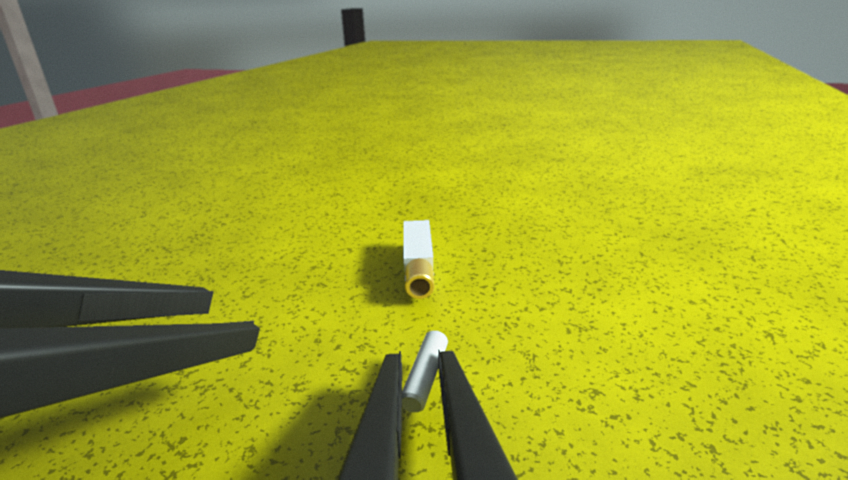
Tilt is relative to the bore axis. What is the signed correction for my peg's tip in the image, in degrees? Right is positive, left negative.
-17.8°

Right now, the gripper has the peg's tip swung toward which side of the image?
Right

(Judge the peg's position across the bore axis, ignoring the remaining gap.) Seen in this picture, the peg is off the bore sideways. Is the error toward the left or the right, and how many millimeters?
Toward the right, 5.2 mm

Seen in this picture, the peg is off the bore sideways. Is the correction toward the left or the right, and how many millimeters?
Toward the left, 5.2 mm

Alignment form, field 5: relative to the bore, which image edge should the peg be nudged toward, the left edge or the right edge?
Left edge

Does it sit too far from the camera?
No.
